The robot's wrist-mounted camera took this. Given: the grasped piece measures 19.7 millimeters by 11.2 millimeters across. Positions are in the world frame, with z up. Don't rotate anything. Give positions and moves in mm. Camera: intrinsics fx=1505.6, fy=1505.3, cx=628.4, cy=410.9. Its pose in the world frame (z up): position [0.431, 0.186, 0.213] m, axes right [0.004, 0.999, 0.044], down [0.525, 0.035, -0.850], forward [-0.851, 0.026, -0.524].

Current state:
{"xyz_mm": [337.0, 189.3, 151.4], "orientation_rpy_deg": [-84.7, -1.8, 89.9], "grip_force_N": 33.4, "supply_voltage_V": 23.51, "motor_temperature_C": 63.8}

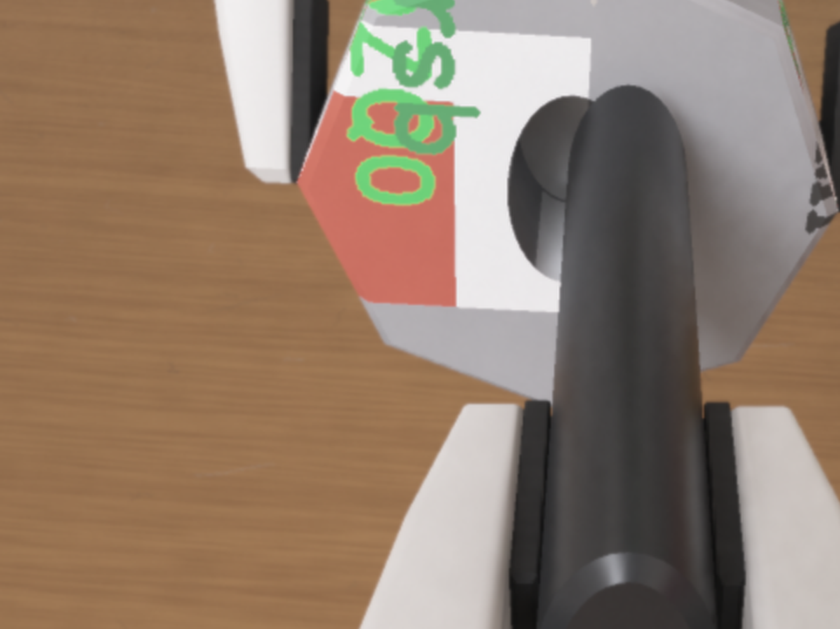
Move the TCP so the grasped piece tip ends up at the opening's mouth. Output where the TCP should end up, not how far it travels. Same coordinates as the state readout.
[335.5, 183.9, 148.8]
